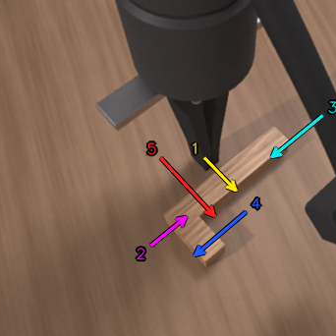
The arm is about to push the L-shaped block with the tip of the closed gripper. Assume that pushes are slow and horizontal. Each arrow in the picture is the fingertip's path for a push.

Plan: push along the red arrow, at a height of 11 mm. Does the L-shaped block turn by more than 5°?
Yes
